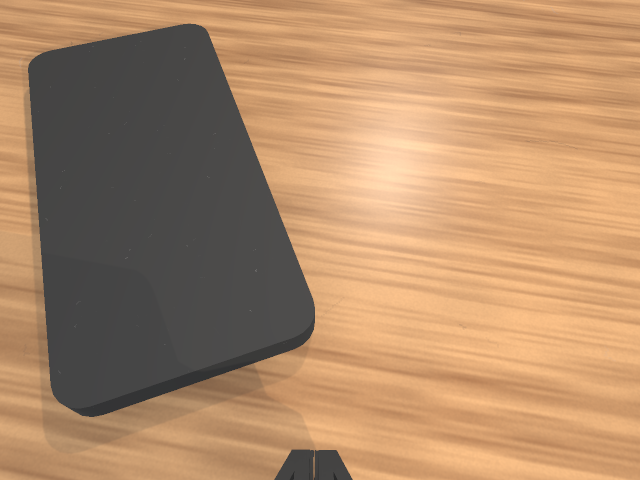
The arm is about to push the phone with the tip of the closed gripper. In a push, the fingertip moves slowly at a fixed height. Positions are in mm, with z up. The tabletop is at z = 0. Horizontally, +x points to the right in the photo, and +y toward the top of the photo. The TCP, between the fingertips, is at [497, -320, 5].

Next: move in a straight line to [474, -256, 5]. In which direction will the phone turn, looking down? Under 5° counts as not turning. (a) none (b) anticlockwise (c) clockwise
b
